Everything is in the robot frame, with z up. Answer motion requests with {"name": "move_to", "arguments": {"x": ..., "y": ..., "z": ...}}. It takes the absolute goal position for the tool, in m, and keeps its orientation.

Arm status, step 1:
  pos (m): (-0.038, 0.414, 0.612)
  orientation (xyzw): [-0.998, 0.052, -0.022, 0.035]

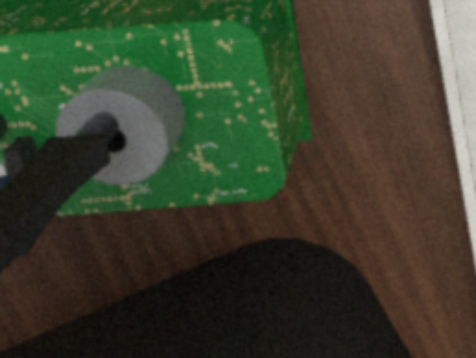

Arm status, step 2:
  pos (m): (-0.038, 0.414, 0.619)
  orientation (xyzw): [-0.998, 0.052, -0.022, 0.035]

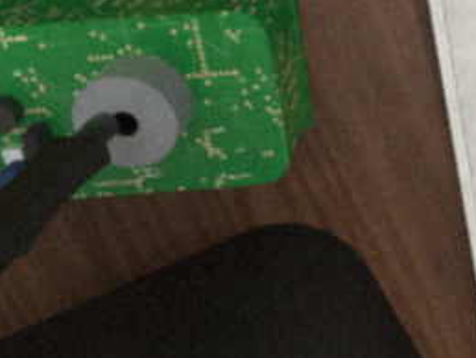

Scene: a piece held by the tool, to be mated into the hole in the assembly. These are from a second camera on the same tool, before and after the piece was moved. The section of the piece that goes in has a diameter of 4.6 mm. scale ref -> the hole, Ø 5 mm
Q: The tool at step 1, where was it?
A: (-0.038, 0.414, 0.612)
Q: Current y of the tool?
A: 0.414 m
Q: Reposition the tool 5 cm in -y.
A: {"name": "move_to", "arguments": {"x": -0.038, "y": 0.364, "z": 0.619}}
